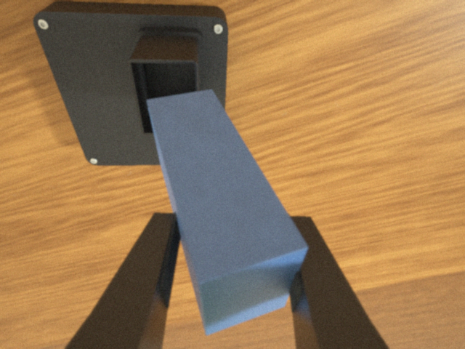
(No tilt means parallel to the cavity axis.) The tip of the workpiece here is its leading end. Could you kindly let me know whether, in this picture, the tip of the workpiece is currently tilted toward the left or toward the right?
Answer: The tip is tilted toward the left.
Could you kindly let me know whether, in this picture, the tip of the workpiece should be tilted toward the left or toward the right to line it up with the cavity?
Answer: The tip should be tilted toward the right.
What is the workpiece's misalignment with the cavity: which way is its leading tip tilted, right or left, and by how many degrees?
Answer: Left, 16 degrees
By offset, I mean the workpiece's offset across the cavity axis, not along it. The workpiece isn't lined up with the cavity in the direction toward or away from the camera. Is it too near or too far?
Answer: Too far
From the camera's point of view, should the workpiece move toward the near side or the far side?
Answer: Toward the near side.
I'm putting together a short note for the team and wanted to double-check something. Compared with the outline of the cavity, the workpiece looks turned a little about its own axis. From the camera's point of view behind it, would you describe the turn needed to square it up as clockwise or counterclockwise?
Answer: Clockwise
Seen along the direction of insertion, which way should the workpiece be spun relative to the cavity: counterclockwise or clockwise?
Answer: It should be spun clockwise.
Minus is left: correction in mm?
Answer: -9 mm
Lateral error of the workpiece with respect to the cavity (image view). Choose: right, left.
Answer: Right
